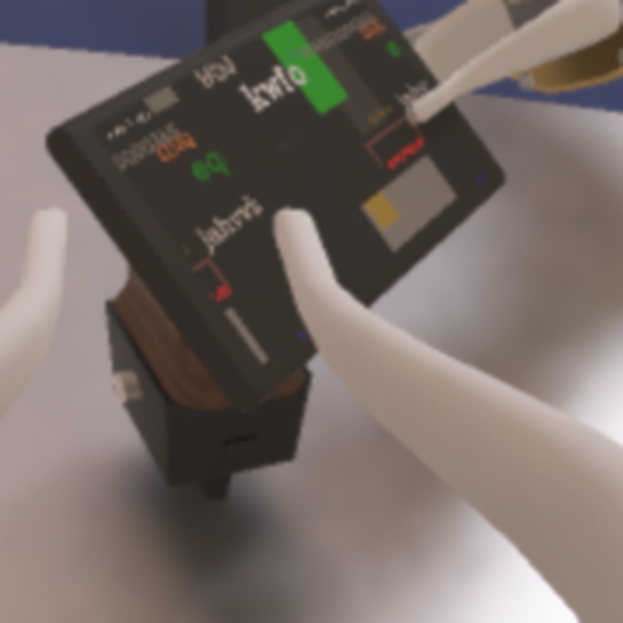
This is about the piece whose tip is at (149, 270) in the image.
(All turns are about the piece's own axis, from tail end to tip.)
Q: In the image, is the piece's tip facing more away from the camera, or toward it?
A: toward
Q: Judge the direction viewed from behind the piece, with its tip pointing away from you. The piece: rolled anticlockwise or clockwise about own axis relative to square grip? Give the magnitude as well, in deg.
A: clockwise, 19 deg
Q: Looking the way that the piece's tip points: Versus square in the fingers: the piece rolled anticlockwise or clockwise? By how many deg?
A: clockwise, 19 deg
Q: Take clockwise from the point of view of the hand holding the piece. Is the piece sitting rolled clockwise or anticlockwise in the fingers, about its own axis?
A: clockwise
